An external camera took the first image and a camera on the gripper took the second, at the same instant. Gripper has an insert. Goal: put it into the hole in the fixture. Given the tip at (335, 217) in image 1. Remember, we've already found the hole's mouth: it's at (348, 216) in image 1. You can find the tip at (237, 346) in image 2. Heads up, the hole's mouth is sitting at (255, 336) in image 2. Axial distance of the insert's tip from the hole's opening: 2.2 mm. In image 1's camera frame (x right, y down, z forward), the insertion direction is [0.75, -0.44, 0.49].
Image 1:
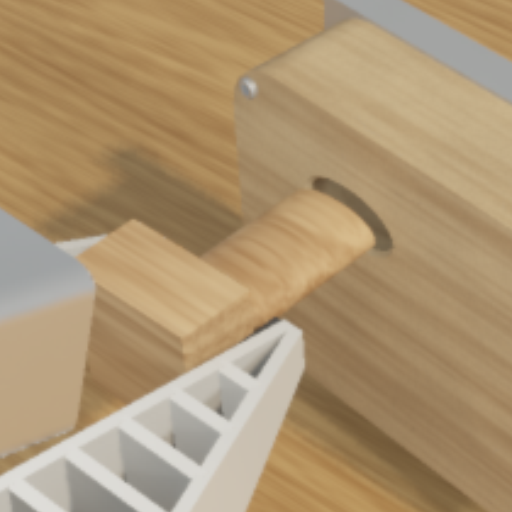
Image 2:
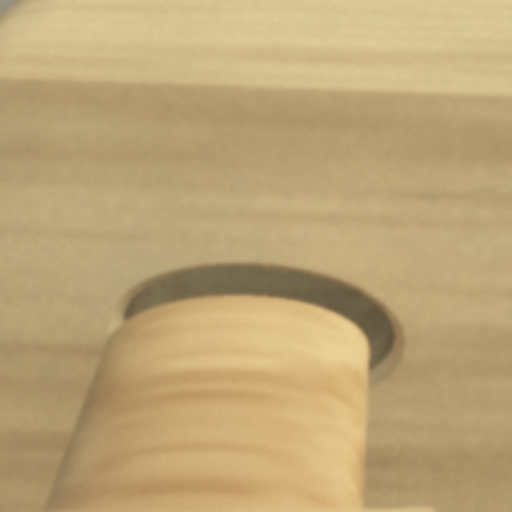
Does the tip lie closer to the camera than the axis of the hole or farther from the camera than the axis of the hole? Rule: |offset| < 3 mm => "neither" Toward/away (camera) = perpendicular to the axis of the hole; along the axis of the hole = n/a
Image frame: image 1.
neither
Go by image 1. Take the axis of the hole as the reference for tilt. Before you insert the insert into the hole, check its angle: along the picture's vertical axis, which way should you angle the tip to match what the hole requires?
Down
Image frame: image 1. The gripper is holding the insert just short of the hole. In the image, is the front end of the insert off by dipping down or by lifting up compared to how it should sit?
up
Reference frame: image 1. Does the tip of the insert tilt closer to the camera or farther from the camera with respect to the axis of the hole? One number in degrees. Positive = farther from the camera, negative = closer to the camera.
3
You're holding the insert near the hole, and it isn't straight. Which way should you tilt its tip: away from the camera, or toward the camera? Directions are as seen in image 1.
toward
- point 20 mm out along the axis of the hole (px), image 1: (261, 268)
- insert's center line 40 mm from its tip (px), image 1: (169, 335)
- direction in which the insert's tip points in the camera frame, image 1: [0.69, -0.47, 0.55]
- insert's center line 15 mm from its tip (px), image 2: (210, 483)
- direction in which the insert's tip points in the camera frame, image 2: [-0.02, -0.31, 0.95]
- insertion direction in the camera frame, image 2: [0.07, -0.31, 0.95]
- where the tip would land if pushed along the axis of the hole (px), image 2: (243, 329)
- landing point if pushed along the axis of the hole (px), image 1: (344, 211)
